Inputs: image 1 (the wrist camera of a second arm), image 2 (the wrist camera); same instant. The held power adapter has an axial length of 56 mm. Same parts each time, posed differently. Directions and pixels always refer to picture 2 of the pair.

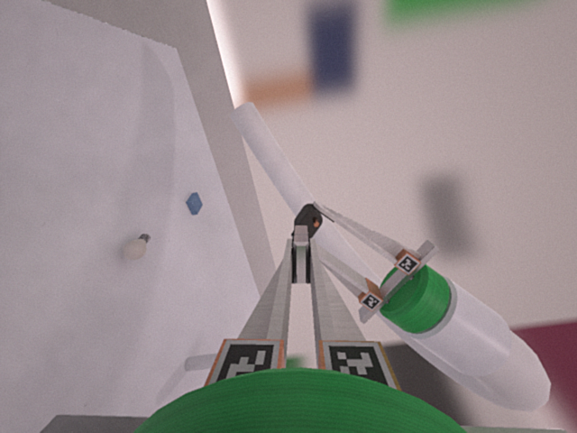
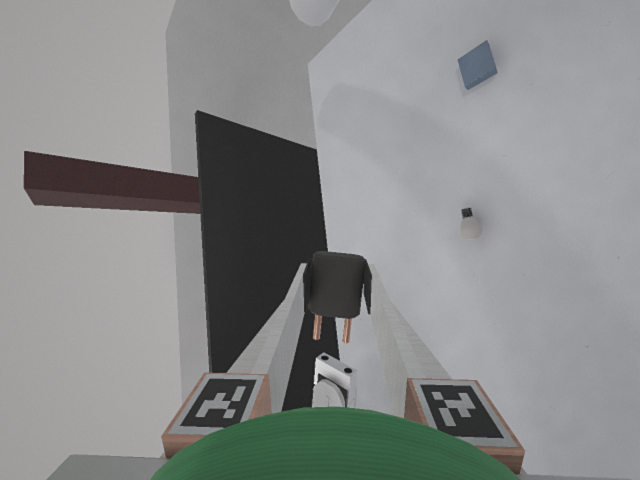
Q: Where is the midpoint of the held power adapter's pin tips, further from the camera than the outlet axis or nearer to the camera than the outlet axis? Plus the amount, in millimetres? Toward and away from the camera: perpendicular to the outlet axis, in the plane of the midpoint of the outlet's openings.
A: nearer, 6.3 mm

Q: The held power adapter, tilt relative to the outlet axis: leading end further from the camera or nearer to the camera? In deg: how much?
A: nearer, 2.3°

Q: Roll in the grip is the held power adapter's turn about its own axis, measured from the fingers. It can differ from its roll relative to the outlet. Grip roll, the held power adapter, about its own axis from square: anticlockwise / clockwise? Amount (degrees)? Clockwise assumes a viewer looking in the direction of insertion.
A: clockwise, 0.3°

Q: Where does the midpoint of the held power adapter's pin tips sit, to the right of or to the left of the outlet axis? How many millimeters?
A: left, 4.5 mm

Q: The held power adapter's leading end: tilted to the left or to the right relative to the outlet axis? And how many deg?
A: left, 0.9°
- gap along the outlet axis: 20.2 mm

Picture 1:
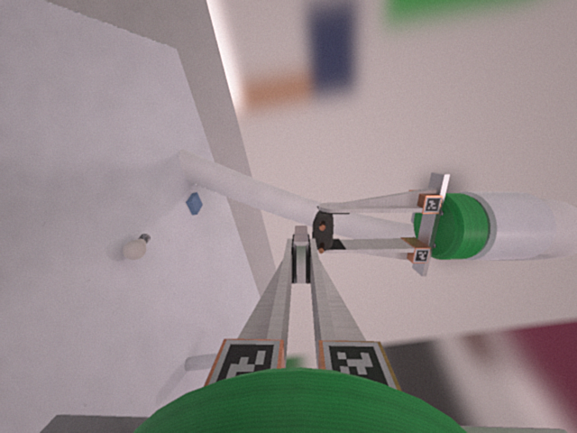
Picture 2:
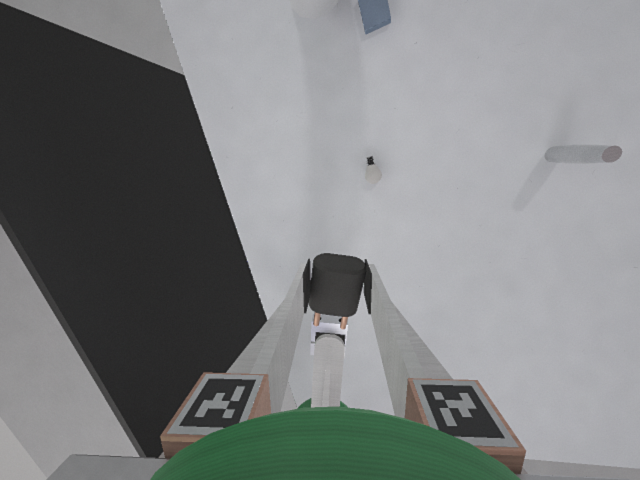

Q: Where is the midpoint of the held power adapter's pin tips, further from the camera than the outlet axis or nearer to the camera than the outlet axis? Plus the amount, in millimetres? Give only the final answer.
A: nearer, 16.2 mm

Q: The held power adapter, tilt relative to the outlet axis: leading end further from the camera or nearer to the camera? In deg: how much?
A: further, 7.7°

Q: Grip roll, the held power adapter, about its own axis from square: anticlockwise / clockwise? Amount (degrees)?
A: clockwise, 1.0°

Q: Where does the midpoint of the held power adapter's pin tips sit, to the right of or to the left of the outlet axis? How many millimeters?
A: 0.0 mm

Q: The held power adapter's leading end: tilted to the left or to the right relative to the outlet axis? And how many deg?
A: left, 4.1°
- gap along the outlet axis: 7.7 mm

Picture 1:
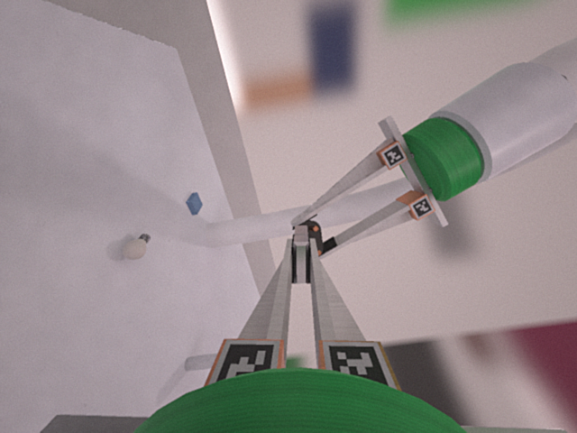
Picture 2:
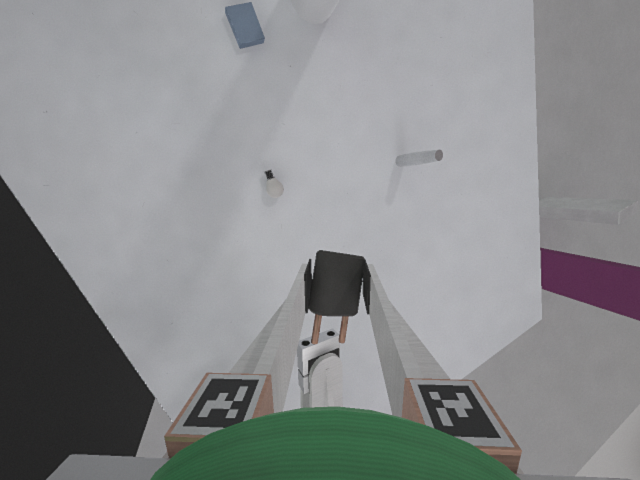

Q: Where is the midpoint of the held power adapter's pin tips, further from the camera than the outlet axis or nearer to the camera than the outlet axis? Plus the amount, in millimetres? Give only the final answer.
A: nearer, 11.0 mm

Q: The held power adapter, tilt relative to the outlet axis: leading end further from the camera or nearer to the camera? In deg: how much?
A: nearer, 16.3°

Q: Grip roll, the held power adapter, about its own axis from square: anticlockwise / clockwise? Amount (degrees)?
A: anticlockwise, 28.8°

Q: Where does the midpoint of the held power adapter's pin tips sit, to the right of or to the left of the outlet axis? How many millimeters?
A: right, 6.1 mm

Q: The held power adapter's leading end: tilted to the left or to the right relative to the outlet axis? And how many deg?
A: left, 9.6°
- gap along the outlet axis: 4.7 mm
